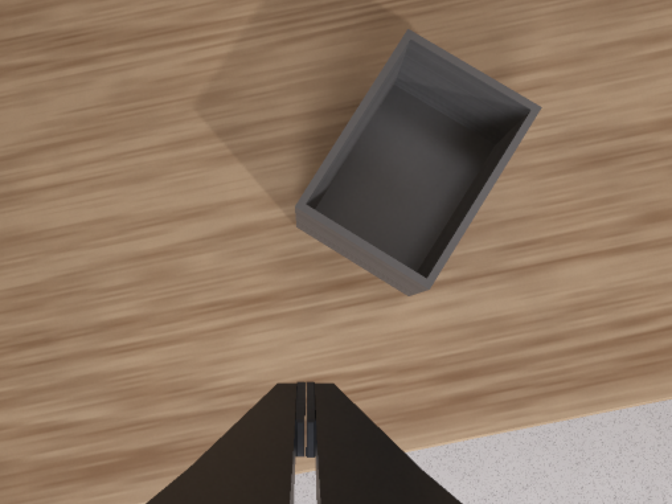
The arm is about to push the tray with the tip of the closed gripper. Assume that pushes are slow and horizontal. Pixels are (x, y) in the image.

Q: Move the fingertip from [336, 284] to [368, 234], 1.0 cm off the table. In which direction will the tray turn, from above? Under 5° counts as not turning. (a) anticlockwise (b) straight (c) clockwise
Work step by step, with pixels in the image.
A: In the image, it goes mostly up.
The center of mass is at [406, 175]. Projected to the push's height, it's at [403, 180].
The push's line passes through the center of mass.
Pushing up, through the center of mass, slides it with almost no turn.
Answer: b
